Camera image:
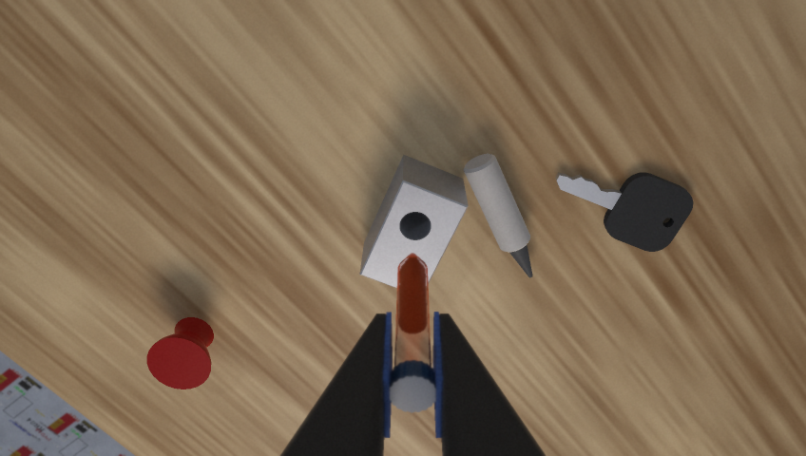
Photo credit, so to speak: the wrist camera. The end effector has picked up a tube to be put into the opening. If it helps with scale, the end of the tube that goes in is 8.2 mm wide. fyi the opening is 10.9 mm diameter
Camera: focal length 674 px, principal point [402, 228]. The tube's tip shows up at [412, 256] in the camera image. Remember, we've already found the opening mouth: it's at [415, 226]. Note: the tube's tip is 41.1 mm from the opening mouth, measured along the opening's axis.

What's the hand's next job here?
Swing the tube's back end 3° towards the camera, pivoting on its tip. Shift the tube 10.6 mm away from the camera. Then guide it straight in.
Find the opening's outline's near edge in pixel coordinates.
[415, 211]
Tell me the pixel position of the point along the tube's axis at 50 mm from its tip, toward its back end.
[412, 376]
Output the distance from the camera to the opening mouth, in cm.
23.2 cm
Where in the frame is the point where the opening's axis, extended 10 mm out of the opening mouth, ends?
[415, 239]
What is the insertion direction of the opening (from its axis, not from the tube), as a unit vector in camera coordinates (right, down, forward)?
[0.01, -0.44, 0.90]
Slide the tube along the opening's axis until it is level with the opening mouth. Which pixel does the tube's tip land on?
[412, 197]
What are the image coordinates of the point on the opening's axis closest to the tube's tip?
[416, 288]
